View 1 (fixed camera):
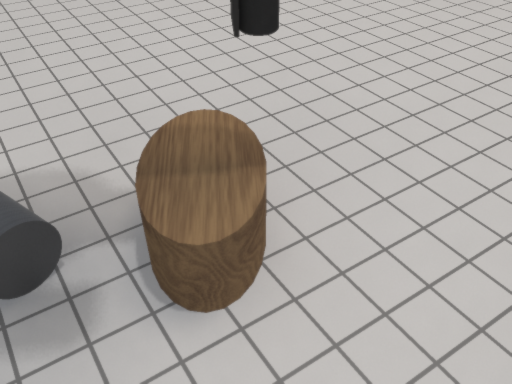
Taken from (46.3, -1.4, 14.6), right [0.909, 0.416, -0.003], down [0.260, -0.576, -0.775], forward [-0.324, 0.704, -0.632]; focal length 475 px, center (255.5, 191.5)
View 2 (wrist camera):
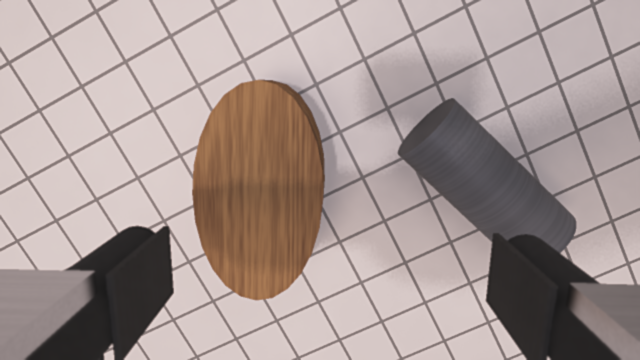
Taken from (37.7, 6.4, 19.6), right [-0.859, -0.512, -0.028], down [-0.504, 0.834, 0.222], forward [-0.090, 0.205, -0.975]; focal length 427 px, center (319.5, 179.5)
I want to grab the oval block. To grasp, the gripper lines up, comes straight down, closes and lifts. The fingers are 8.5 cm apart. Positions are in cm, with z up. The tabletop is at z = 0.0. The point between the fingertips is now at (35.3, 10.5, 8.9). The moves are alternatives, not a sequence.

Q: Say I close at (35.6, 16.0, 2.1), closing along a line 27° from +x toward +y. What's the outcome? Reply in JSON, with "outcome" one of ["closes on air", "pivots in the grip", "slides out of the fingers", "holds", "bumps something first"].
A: {"outcome": "slides out of the fingers"}

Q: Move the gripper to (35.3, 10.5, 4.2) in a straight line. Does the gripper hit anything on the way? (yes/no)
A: no

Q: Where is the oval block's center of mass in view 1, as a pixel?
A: (205, 199)
